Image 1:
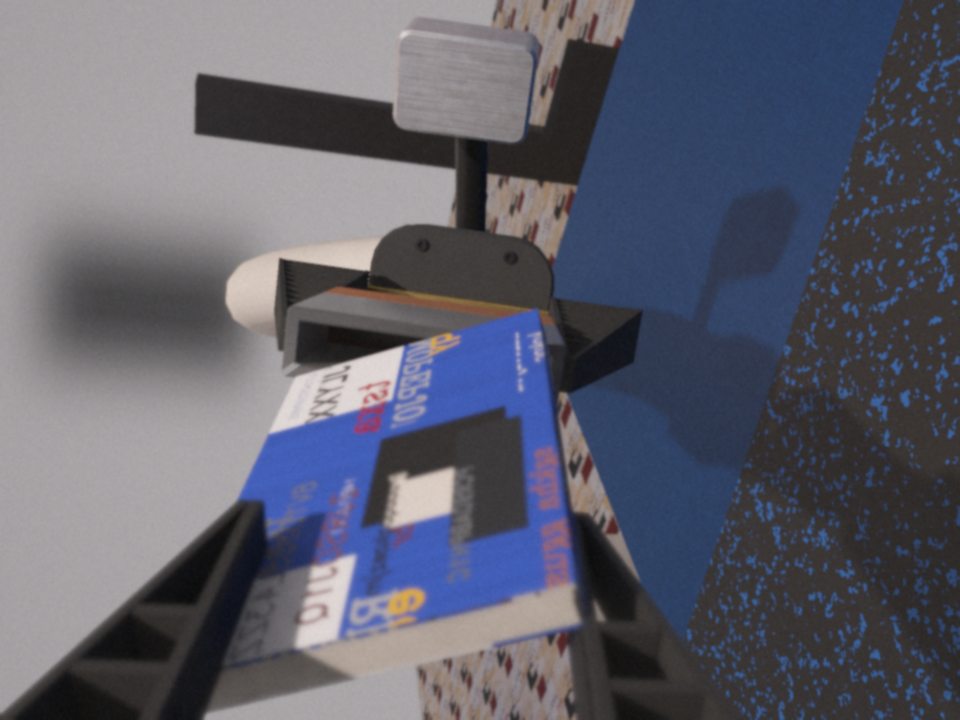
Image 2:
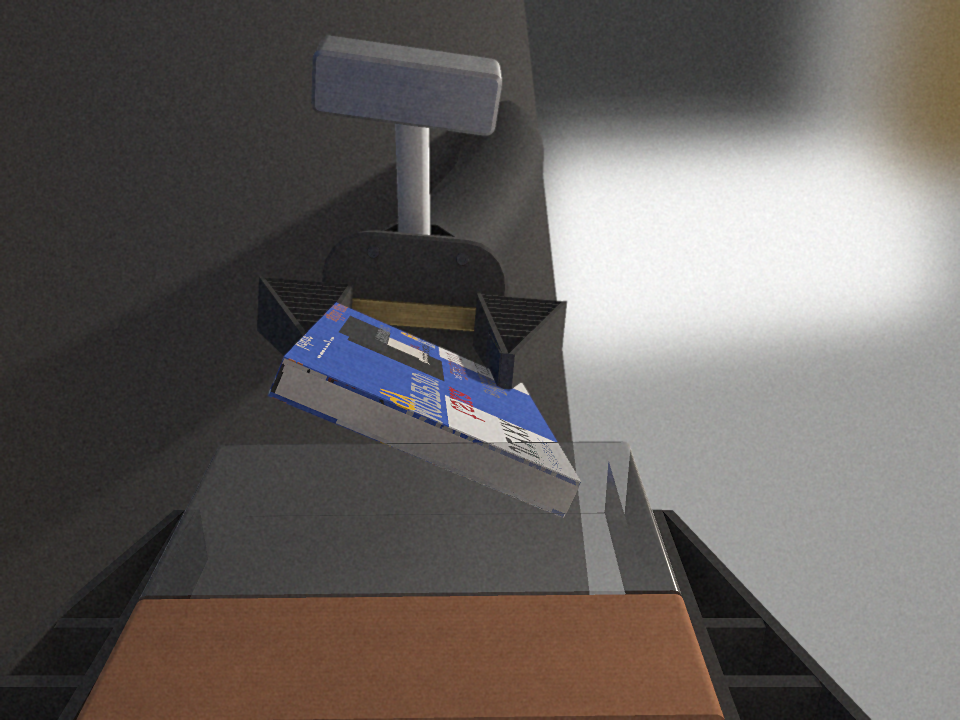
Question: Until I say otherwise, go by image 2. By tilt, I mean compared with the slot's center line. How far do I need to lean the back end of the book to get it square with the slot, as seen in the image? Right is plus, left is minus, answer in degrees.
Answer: 2°
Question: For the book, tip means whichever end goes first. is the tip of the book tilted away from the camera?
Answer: no
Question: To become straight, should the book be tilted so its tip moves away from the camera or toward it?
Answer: It should be tilted so its tip moves away from the camera.
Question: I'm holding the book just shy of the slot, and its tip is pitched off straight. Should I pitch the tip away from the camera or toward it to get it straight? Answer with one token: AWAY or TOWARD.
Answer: AWAY
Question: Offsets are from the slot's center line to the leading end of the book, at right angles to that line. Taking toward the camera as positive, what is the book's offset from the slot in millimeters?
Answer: 3 mm
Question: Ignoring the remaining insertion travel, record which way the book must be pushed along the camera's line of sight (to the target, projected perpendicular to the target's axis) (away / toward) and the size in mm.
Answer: Away, 3 mm
